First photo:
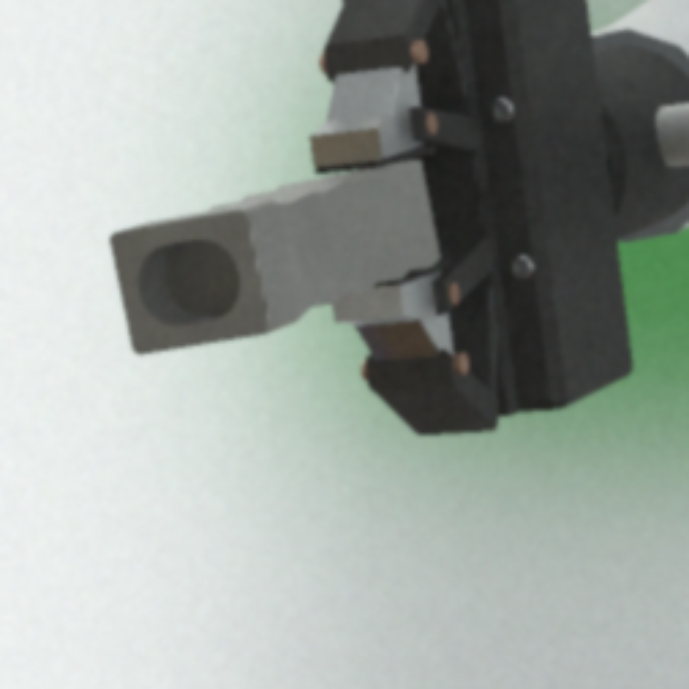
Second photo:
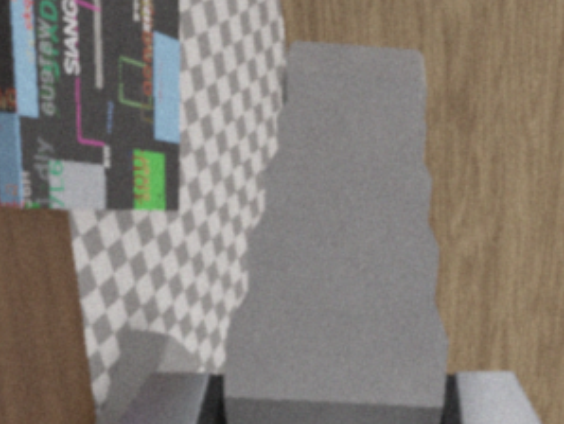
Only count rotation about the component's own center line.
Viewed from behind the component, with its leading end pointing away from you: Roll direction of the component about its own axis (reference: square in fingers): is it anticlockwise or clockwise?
Clockwise
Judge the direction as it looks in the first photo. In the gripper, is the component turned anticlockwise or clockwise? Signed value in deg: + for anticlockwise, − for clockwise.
4
